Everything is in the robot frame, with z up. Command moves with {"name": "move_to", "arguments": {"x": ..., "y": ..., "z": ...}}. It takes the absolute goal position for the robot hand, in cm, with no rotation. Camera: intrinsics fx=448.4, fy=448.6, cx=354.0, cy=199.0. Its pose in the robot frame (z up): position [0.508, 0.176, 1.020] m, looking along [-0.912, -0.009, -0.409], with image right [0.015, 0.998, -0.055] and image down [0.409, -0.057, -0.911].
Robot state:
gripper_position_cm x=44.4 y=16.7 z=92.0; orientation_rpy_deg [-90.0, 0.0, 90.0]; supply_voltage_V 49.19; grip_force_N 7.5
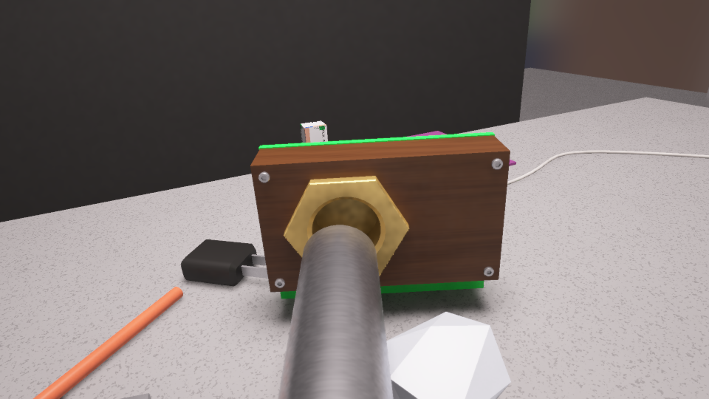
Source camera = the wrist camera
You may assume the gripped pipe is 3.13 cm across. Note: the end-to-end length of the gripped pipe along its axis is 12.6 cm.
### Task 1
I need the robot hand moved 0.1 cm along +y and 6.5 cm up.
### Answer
{"name": "move_to", "arguments": {"x": 44.4, "y": 16.8, "z": 98.5}}
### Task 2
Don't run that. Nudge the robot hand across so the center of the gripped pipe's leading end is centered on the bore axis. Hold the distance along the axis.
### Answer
{"name": "move_to", "arguments": {"x": 44.4, "y": 17.0, "z": 92.3}}
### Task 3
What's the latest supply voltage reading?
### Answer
49.19 V
